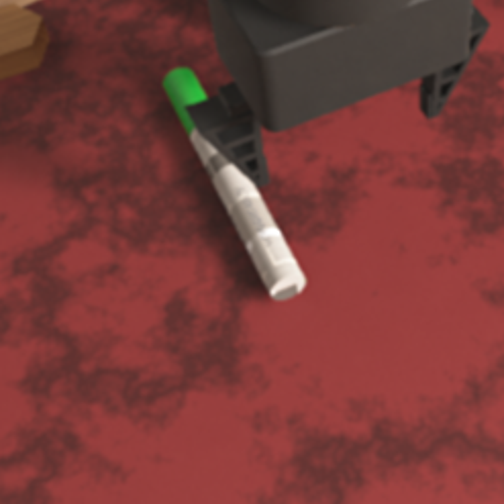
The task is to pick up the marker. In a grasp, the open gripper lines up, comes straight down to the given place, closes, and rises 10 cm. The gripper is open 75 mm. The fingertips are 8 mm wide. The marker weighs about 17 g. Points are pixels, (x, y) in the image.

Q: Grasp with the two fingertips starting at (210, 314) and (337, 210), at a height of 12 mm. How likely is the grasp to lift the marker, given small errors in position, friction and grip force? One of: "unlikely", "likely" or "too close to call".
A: unlikely
